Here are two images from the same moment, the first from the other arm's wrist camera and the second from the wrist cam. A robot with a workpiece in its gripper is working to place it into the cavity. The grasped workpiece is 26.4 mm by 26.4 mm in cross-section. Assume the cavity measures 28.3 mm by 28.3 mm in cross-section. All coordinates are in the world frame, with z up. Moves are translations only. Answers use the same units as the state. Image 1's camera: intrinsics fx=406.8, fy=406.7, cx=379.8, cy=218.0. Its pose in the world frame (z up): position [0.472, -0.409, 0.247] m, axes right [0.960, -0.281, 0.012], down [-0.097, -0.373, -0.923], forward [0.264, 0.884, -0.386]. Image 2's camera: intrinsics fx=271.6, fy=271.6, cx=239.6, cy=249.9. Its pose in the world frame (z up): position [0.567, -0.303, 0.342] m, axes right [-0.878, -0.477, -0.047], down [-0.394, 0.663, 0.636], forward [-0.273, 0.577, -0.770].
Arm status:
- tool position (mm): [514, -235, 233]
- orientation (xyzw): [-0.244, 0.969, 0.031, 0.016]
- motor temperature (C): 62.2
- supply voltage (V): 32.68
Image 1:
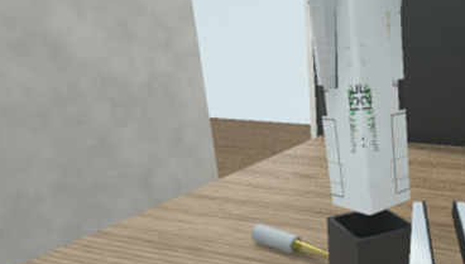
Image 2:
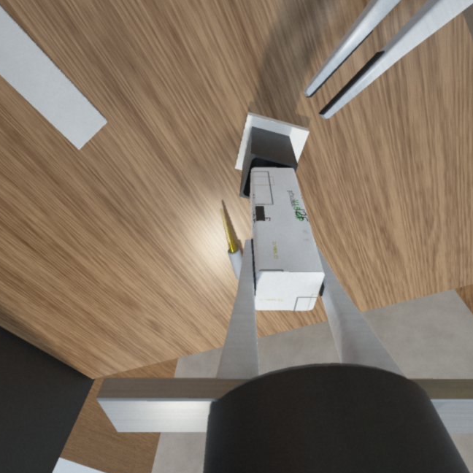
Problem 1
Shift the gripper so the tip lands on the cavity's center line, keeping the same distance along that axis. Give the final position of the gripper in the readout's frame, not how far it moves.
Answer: [515, -232, 233]

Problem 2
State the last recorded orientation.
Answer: [-0.244, 0.969, 0.031, 0.016]
